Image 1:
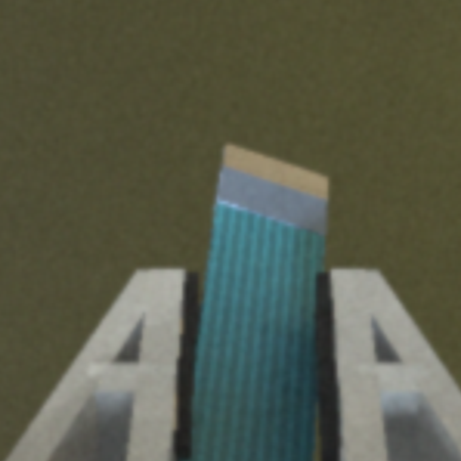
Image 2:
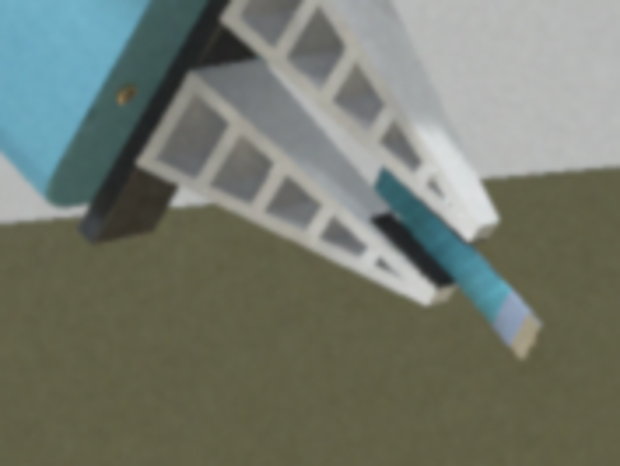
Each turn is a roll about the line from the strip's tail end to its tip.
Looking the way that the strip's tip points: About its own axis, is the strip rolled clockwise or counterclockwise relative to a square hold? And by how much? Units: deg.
20° clockwise
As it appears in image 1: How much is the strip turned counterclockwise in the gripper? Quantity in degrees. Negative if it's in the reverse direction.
-20
